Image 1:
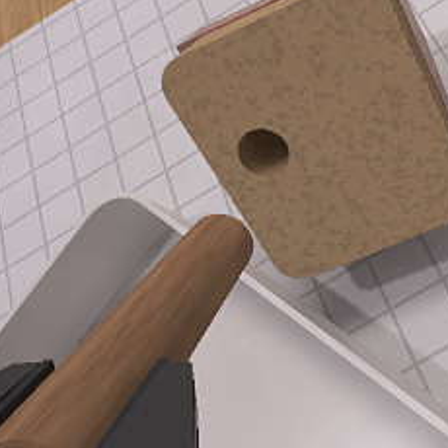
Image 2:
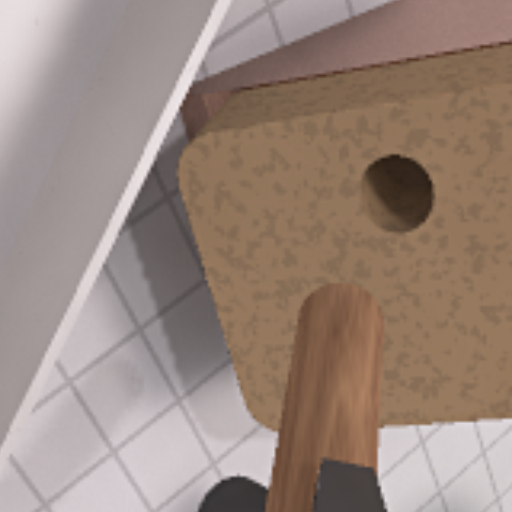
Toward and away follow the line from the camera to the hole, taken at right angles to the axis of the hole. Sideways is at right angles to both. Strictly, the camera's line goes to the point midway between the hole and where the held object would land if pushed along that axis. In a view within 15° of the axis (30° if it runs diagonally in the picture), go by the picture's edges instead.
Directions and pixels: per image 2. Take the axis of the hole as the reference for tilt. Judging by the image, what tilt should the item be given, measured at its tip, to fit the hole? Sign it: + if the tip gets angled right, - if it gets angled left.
9°

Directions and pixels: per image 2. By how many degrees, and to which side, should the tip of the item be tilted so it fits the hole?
9° to the right

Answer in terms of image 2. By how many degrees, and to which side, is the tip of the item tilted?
9° to the left
